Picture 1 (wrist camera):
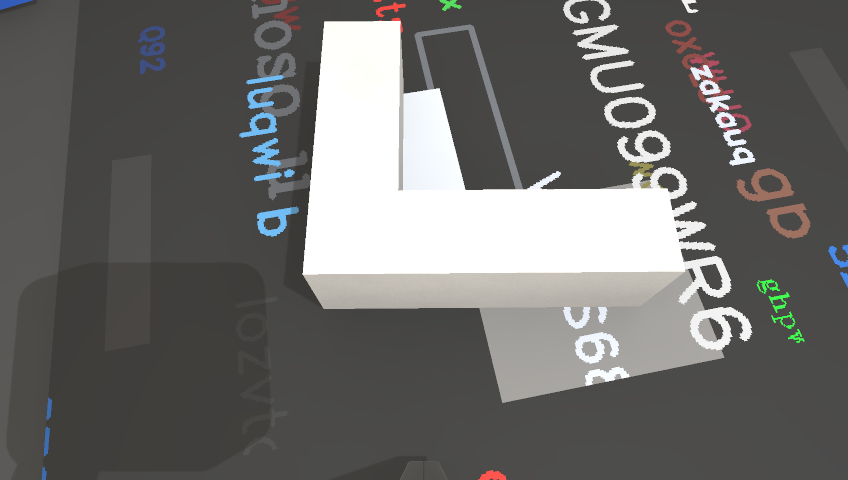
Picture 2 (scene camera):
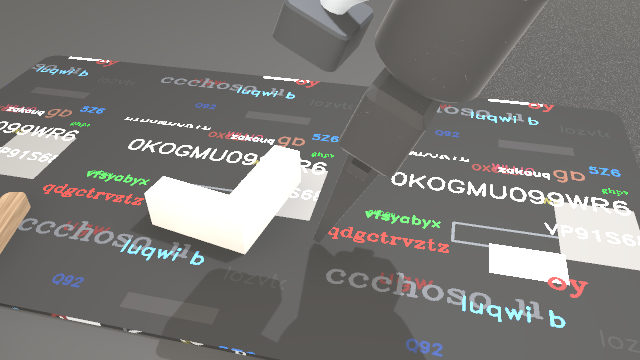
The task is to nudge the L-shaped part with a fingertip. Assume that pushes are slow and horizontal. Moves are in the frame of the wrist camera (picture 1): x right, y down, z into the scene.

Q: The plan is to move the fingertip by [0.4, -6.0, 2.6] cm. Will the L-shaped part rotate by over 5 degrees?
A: No
